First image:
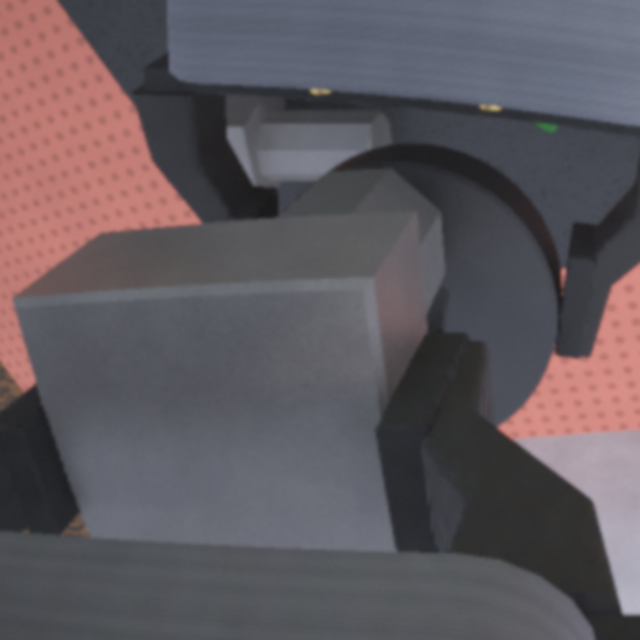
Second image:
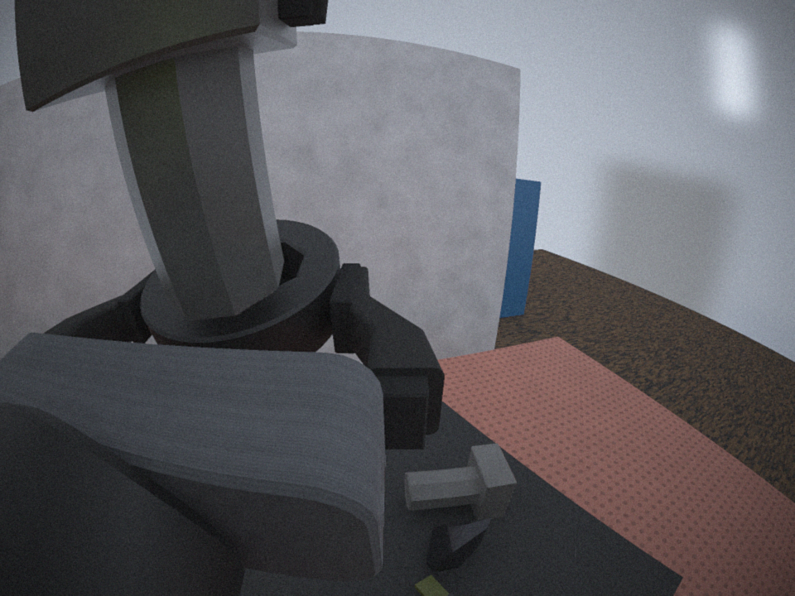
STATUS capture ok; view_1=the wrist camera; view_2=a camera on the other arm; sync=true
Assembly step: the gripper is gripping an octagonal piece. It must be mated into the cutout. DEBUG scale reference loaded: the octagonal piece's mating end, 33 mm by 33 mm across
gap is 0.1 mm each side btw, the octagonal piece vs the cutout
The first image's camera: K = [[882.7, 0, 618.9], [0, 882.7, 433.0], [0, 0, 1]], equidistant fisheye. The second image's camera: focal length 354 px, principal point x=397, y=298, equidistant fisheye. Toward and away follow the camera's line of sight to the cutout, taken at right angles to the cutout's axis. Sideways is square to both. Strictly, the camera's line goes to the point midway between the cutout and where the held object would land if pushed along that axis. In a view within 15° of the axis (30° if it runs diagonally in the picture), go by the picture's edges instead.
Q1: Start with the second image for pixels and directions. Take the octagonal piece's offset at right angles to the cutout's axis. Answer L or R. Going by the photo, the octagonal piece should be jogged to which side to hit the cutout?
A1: R
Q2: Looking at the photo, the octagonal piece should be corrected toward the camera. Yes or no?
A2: No
